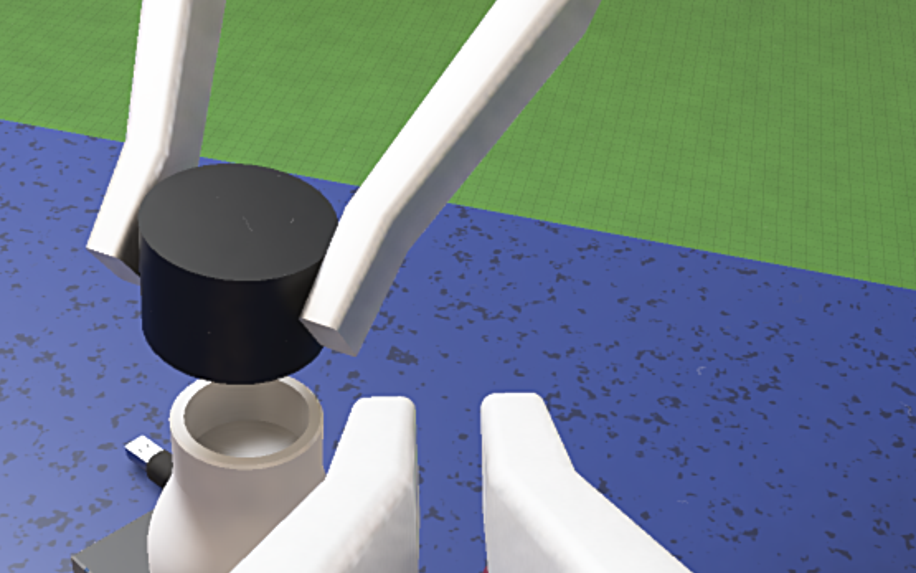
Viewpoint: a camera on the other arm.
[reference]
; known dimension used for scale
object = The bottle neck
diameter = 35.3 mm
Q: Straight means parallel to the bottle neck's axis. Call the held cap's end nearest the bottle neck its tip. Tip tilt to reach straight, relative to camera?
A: 3° toward the camera.

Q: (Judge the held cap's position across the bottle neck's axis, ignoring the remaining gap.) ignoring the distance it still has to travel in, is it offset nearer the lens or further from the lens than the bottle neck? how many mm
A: further from the lens, 3.8 mm

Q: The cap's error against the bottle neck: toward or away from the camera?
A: Away

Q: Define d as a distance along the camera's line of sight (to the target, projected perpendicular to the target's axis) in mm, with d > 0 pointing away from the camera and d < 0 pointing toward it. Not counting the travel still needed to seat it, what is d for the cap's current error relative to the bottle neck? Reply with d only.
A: 3.8

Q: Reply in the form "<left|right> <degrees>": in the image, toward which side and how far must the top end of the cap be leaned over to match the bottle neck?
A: left 3

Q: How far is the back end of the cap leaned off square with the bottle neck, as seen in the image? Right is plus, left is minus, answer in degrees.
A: 3°

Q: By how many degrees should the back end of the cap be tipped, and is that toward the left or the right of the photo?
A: 3°, toward the left.

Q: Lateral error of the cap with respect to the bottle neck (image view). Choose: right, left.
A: Left
